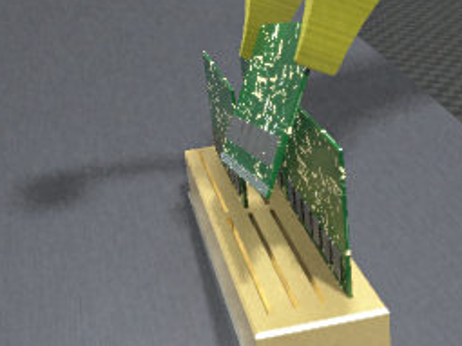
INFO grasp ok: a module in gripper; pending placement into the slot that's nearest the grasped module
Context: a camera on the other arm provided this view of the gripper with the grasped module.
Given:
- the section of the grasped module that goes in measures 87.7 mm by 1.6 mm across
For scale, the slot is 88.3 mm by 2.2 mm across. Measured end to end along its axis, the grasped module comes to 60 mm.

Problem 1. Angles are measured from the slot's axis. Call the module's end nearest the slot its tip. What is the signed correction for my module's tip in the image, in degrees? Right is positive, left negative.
24°
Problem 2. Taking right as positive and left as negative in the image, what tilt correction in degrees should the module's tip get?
24°
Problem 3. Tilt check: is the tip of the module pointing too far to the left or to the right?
left
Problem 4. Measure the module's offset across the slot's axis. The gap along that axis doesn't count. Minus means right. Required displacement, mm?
1.8 mm
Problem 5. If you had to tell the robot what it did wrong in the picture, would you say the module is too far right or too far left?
I'd say it's too far right.
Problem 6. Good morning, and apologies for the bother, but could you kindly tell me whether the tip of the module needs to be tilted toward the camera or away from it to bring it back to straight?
Away
